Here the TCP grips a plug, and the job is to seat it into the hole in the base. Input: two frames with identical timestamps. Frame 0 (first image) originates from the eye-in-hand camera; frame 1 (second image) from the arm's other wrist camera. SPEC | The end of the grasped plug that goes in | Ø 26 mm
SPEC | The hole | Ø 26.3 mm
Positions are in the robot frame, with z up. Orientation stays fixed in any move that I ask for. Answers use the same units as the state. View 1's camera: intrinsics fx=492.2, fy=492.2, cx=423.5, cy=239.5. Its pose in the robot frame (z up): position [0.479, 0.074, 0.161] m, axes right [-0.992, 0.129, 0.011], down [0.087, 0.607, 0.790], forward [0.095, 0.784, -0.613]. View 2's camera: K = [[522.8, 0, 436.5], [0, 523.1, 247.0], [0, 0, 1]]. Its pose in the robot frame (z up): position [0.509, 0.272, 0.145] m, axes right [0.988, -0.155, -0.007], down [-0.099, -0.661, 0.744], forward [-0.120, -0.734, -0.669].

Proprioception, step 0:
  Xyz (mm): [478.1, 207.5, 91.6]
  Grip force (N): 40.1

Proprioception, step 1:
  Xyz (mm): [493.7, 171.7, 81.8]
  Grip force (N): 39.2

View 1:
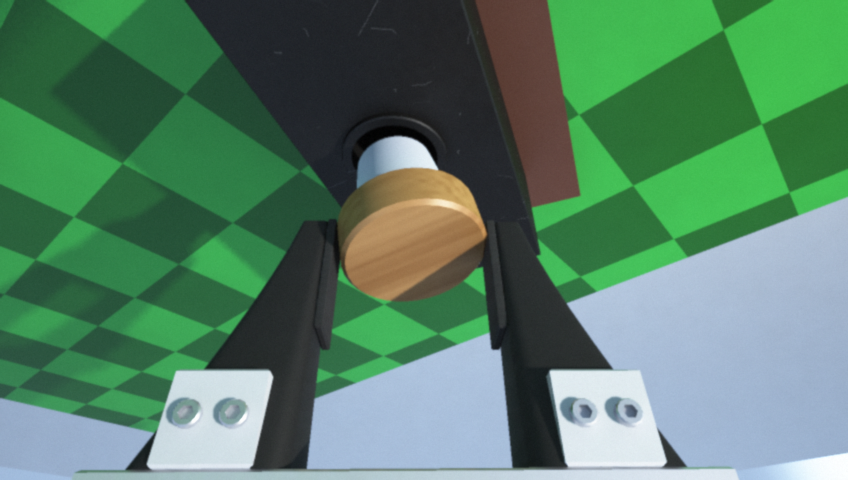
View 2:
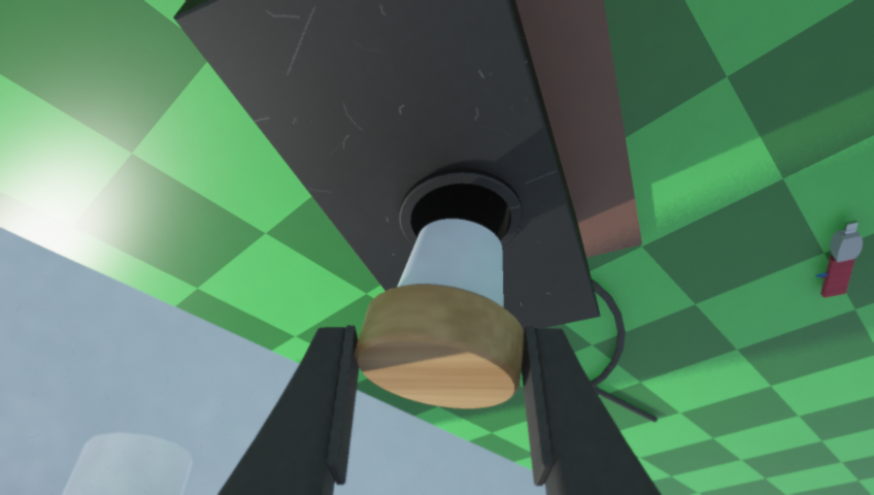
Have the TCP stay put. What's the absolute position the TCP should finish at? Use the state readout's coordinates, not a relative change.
[493.7, 171.7, 81.8]

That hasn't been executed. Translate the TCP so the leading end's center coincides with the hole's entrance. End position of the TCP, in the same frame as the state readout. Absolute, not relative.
[494.4, 174.2, 75.5]
